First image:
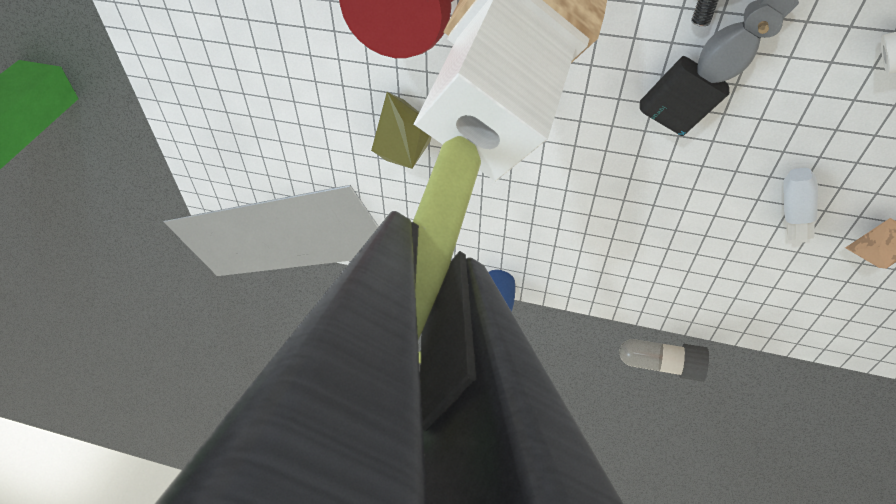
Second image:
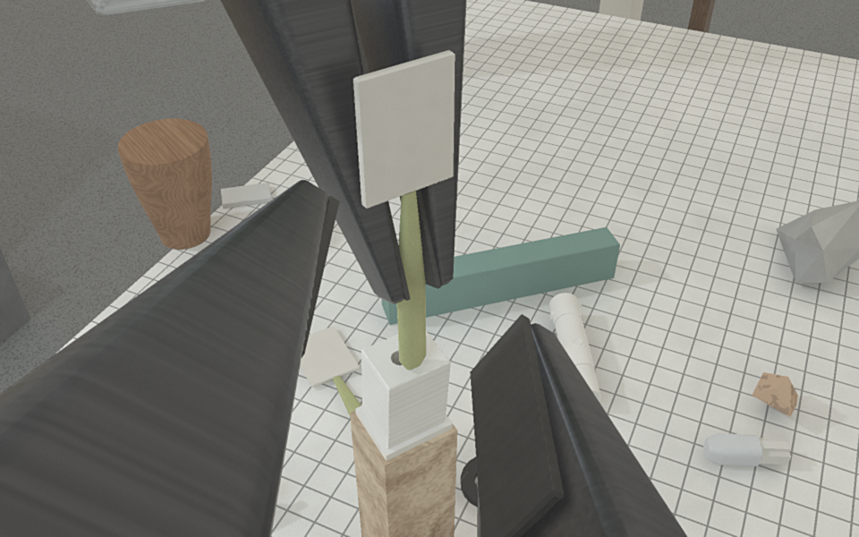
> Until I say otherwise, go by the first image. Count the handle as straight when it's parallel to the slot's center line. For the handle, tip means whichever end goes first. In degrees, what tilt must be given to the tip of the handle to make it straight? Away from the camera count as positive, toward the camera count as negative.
-6°
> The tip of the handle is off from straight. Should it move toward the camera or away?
toward
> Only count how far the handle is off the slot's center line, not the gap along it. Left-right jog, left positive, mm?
-2 mm
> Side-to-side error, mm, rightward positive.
-2 mm
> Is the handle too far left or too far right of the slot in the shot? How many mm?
Left, 2 mm
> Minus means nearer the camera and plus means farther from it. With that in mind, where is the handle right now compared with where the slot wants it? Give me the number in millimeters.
+5 mm
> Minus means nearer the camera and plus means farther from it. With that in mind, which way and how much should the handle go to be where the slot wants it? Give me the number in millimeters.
-5 mm
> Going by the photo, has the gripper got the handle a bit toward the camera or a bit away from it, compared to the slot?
A bit away from the camera, 5 mm.
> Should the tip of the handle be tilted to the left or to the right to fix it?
The tip should be tilted to the right.
